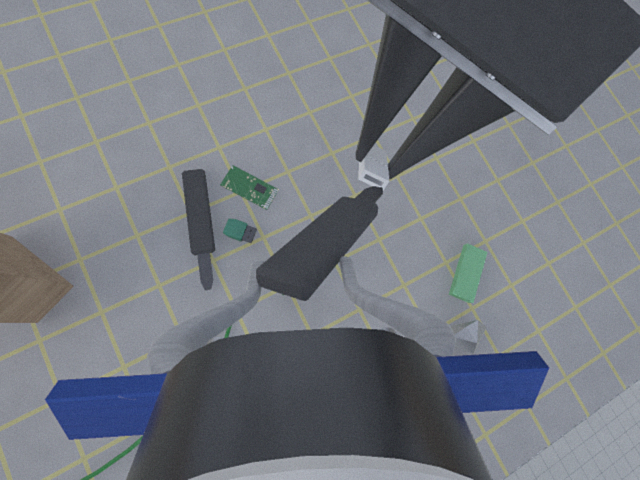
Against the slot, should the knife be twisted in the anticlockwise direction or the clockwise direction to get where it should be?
clockwise

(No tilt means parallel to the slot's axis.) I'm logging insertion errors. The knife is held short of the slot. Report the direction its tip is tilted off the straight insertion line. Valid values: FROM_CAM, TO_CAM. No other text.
FROM_CAM

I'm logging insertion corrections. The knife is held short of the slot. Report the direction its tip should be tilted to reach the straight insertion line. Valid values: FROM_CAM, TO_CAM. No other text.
TO_CAM

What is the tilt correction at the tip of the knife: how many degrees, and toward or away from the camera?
11° toward the camera

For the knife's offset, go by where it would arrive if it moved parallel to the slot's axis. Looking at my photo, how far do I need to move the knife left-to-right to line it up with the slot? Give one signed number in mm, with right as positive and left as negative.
-2.3 mm

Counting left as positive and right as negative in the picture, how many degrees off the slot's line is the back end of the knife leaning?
18°

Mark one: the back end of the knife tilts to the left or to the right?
left

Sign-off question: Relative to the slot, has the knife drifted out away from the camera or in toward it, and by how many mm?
Out away from the camera, 1.6 mm

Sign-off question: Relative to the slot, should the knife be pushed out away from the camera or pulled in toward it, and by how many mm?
In toward the camera, 1.6 mm

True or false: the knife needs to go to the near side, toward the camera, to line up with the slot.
True
